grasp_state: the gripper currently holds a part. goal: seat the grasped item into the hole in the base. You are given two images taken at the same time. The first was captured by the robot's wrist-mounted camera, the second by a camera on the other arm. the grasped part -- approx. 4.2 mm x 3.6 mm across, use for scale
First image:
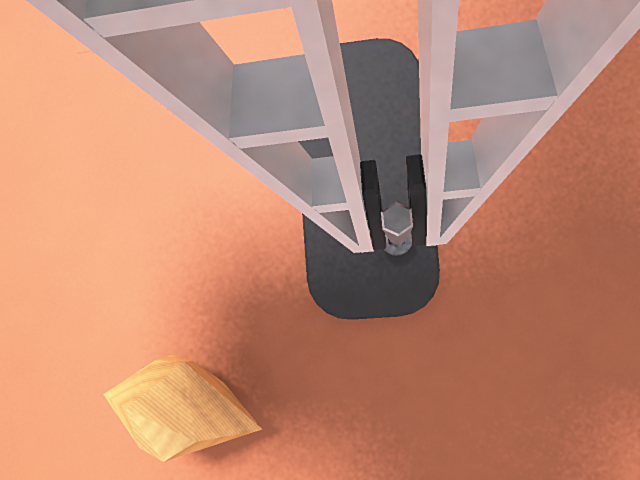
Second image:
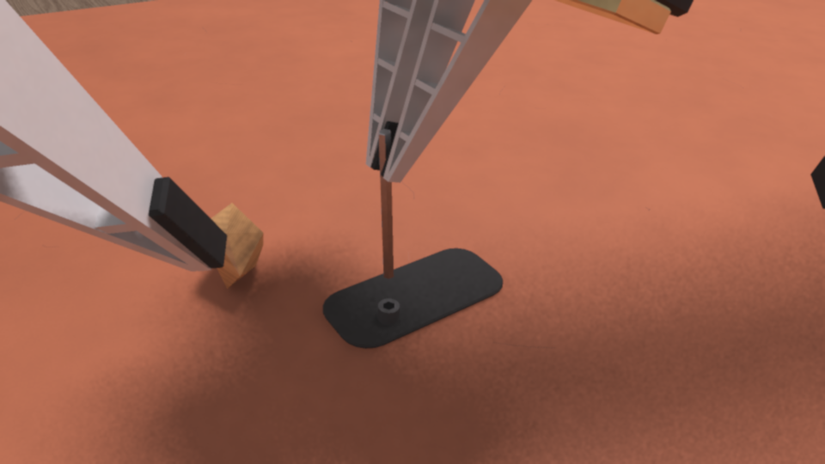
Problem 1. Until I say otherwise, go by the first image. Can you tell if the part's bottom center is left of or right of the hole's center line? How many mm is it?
Right, 0.5 mm

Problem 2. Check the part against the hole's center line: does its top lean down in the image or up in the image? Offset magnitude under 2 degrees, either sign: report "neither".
Down

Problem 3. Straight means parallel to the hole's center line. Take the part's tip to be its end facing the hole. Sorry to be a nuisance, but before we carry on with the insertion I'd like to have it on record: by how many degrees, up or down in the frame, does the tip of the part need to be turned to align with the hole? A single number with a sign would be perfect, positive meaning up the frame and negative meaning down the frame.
-3°

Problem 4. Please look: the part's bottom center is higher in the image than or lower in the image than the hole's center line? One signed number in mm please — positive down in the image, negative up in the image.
0.7

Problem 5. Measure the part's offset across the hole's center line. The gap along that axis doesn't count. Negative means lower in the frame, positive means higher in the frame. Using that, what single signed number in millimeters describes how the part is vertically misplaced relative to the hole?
-0.7 mm
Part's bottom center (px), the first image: [398, 236]
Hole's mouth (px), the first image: [396, 238]
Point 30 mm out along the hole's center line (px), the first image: [394, 225]
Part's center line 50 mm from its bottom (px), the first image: [397, 222]
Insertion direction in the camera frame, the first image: [0.15, 0.08, 0.99]
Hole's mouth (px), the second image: [388, 305]
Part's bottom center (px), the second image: [388, 275]
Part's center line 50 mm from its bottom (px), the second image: [385, 153]
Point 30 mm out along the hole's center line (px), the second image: [390, 240]
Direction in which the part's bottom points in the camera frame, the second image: [0.00, 0.80, 0.59]
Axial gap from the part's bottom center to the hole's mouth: 15.0 mm
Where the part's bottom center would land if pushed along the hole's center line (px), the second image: [387, 307]
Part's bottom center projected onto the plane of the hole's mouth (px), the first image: [398, 241]
